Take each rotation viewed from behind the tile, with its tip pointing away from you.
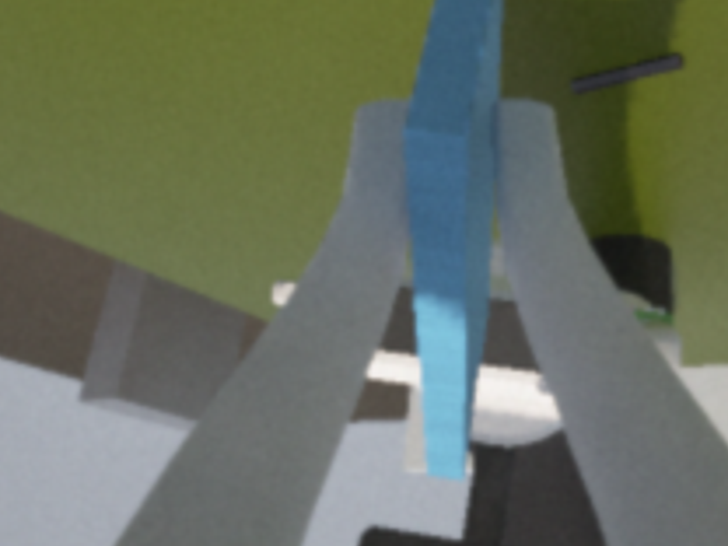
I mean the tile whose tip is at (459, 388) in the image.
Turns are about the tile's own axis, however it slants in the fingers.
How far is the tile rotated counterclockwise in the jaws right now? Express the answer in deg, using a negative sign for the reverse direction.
-9
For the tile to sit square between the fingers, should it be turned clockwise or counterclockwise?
Counterclockwise
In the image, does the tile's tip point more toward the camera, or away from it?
Away
